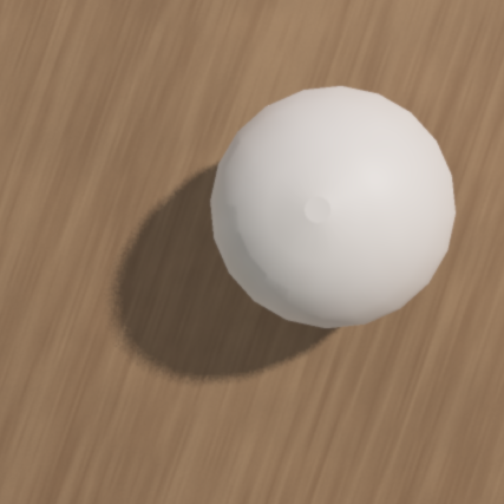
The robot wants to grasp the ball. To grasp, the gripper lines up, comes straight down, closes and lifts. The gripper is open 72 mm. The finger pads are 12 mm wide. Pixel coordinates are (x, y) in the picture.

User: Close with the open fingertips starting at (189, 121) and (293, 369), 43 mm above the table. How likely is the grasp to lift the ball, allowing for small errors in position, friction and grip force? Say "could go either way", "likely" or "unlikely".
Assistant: could go either way
